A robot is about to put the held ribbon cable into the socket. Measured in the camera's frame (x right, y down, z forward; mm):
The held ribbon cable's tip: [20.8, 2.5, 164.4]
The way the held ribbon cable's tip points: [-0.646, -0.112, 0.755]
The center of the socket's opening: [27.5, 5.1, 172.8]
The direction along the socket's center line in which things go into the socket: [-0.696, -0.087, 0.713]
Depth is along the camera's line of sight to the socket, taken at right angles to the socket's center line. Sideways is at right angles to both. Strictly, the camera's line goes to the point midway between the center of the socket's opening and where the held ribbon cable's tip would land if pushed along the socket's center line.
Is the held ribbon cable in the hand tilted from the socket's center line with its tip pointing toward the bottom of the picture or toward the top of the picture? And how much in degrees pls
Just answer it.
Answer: up, 2 degrees

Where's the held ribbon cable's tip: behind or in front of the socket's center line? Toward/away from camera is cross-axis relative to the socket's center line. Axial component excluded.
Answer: in front

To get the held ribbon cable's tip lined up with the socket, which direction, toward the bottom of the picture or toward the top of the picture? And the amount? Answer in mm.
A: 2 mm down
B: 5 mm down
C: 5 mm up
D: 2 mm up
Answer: A

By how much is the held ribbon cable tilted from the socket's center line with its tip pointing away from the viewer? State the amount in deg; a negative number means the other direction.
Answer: 4
